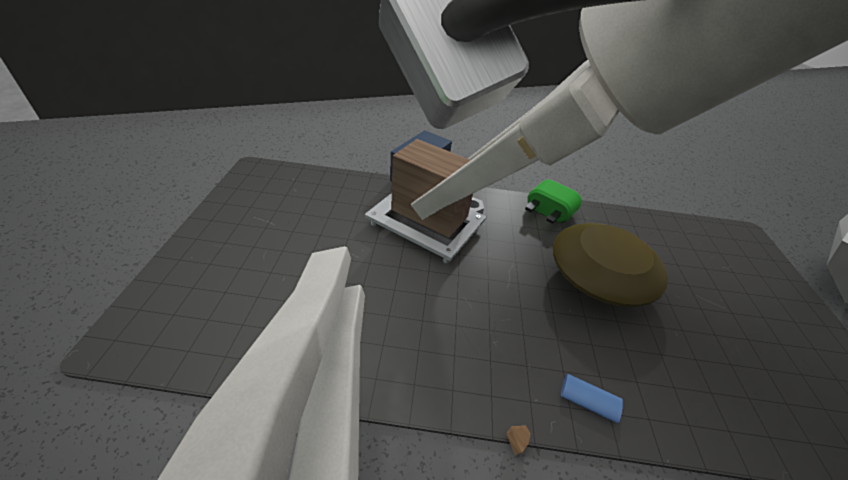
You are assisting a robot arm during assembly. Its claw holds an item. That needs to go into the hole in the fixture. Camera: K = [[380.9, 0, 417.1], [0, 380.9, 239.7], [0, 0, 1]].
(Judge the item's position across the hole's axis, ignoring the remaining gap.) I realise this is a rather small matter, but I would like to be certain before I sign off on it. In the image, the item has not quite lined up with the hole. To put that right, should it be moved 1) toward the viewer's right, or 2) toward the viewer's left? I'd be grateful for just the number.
2
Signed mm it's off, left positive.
-1 mm
